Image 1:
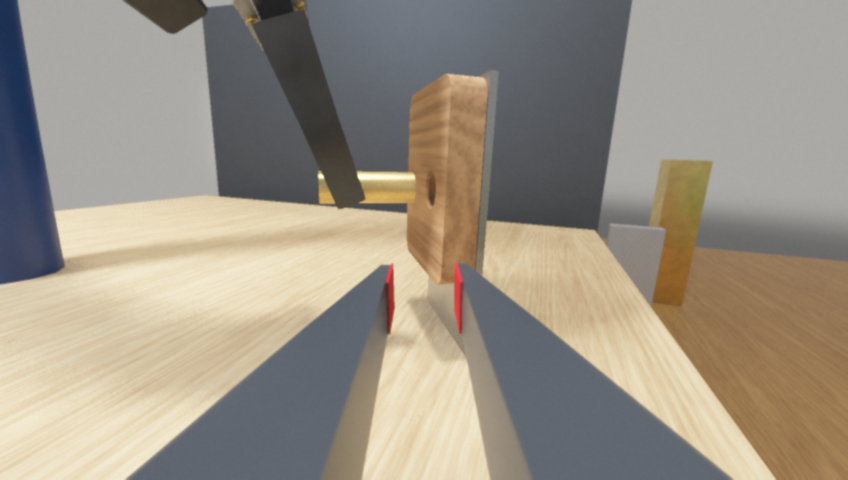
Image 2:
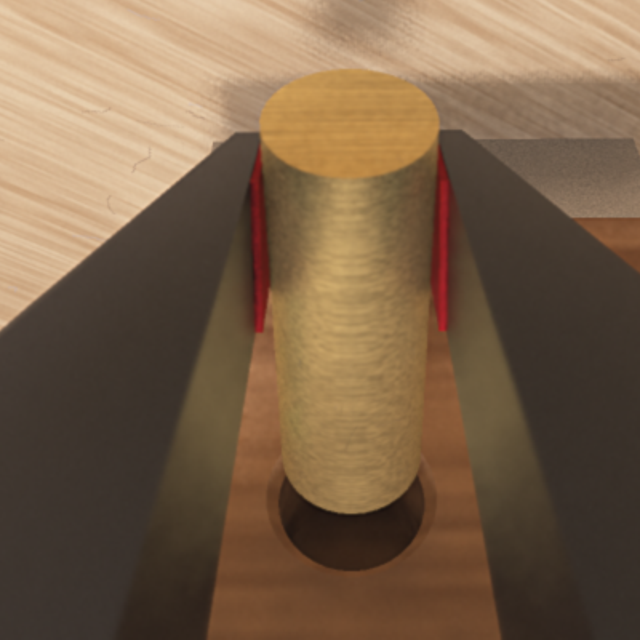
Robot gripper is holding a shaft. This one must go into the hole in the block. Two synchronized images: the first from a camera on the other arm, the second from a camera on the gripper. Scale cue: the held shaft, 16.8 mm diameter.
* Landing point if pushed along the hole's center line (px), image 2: (351,500)
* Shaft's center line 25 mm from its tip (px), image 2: (350,305)
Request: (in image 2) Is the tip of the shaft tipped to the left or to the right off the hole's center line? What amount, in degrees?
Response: 0.1° left
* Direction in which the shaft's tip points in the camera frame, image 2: [0.01, 0.83, 0.56]
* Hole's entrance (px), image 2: (351,493)
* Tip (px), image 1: (412,187)
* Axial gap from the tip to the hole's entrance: 10.6 mm
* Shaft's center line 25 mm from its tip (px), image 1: (367,187)
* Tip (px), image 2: (351,449)
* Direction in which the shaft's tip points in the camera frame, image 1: [0.97, -0.03, 0.25]
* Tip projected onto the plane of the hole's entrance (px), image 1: (430,187)
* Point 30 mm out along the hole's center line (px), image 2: (350,335)
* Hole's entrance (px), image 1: (430,189)
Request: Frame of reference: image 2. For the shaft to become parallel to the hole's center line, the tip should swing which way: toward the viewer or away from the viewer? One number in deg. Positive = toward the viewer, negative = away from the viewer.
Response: -0.6
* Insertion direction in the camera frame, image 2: [0.01, 0.82, 0.57]
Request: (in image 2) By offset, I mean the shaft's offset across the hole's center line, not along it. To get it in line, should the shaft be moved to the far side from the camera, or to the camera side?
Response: To the far side from the camera, 0.9 mm.
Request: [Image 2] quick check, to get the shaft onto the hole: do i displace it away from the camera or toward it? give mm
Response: away from the camera, 0.9 mm
